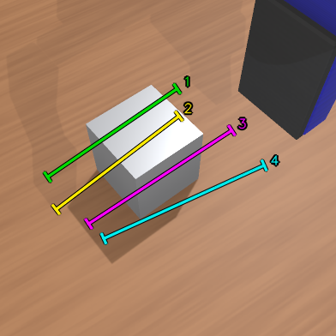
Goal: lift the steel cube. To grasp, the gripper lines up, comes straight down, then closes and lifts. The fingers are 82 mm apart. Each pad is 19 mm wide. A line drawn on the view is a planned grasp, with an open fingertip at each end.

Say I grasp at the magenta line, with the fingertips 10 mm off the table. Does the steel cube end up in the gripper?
Yes.
